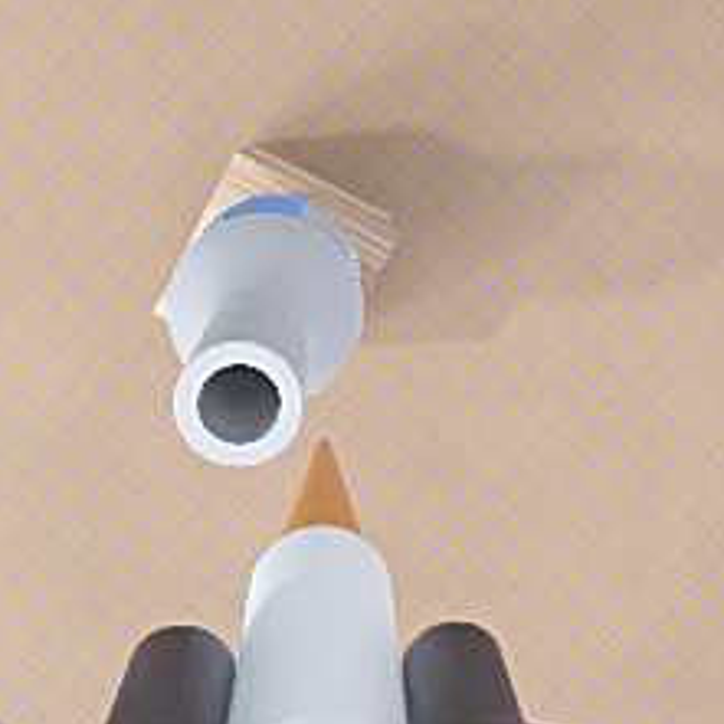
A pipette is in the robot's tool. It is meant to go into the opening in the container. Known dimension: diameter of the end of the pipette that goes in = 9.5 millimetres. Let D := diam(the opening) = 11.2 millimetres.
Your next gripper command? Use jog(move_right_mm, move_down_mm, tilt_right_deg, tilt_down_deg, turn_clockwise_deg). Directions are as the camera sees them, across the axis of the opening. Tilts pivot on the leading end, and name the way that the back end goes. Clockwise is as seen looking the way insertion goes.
jog(-11.3, -0.1, 0, 0, 0)

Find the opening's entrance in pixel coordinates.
(239,404)

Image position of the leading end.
(323,447)

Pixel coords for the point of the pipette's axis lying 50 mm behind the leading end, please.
(320,593)

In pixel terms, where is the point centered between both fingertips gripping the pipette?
(319,680)

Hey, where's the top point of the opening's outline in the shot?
(237,363)

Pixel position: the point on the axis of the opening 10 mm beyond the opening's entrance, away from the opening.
(234,421)

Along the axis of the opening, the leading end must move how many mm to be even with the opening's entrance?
Hard to tell when looking along the axis: about 19 to 40 mm. A look from the side would settle it.

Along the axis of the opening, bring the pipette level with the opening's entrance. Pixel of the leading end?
(324,402)

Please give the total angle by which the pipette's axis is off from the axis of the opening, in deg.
0.0 deg
